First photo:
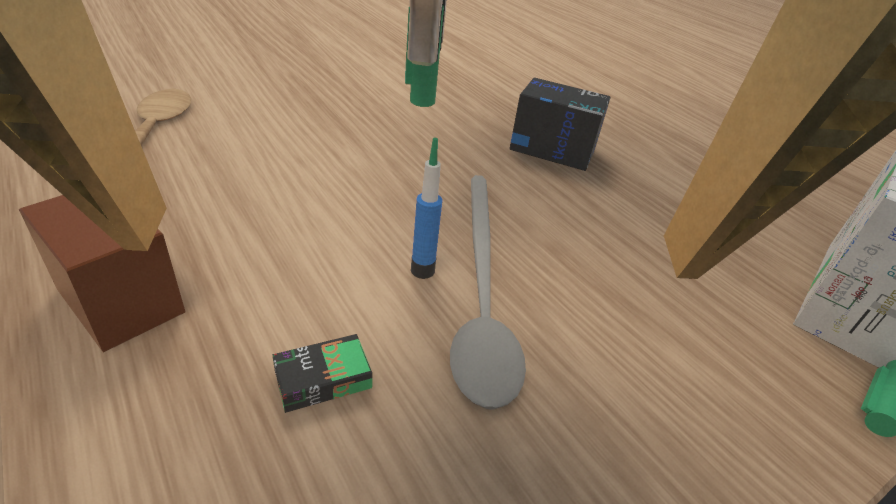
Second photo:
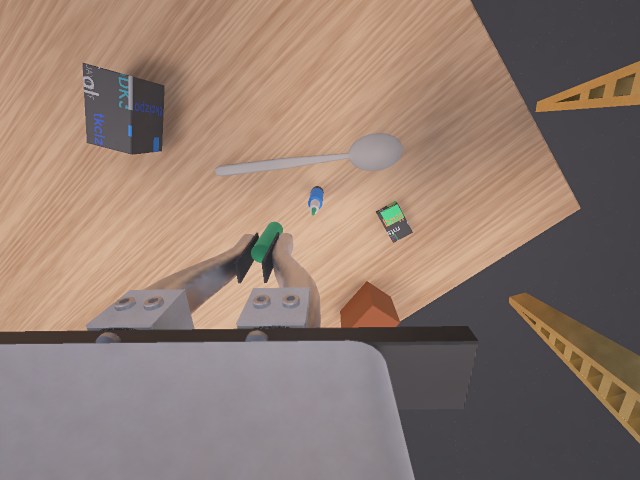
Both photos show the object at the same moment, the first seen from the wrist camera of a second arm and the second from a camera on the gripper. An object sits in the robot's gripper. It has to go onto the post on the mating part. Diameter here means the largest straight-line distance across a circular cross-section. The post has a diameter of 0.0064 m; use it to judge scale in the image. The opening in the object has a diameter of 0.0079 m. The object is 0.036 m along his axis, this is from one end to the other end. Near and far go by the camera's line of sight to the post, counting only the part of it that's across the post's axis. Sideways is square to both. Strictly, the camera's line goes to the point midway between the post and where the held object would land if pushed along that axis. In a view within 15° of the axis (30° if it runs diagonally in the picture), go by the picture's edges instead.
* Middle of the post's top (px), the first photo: (435, 138)
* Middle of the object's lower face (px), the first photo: (422, 101)
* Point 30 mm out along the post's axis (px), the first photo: (443, 56)
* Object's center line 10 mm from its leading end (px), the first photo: (424, 77)
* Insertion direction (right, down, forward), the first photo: [-0.10, 0.77, 0.63]
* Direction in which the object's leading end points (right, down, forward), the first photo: [-0.10, 0.77, 0.63]
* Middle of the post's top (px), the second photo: (313, 214)
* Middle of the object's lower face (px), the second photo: (275, 229)
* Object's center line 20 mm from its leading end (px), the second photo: (268, 241)
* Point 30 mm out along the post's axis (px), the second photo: (309, 230)
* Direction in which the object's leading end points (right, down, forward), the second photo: [0.02, -0.36, 0.93]
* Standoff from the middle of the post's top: 2.8 mm
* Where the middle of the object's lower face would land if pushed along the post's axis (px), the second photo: (275, 227)
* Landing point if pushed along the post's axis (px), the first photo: (422, 108)
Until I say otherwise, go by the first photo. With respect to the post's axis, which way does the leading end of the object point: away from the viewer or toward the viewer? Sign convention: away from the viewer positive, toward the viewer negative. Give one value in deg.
0.0
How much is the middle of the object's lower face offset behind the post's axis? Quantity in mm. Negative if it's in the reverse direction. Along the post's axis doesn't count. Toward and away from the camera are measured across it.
24.1
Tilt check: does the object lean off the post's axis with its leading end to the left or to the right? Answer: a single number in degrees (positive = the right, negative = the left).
0.0
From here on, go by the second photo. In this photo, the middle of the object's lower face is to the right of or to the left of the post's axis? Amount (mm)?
Left, 18.0 mm
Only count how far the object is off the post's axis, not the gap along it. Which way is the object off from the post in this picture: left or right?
left
